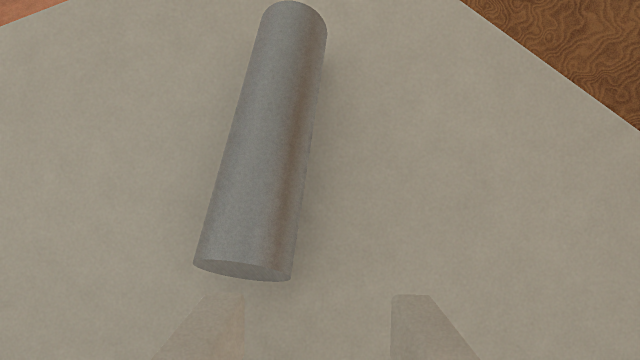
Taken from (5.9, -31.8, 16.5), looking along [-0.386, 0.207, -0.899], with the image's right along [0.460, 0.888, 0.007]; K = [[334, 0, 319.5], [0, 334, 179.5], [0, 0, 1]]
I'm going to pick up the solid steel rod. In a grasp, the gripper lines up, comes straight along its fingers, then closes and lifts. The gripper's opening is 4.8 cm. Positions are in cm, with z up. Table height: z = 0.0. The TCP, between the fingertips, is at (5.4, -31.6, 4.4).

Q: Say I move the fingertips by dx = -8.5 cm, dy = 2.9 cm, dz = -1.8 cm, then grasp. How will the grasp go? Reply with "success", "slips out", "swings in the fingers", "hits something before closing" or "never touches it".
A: hits something before closing

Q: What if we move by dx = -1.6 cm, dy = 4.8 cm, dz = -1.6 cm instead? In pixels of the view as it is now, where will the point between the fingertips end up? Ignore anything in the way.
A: (402, 232)

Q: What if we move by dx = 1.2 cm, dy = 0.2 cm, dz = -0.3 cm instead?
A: (341, 358)

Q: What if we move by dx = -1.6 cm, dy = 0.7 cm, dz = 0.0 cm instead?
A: (314, 271)

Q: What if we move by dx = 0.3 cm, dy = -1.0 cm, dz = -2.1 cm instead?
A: (296, 348)

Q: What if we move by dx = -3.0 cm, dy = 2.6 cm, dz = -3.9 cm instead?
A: (337, 243)

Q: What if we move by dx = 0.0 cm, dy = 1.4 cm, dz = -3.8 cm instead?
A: (346, 312)
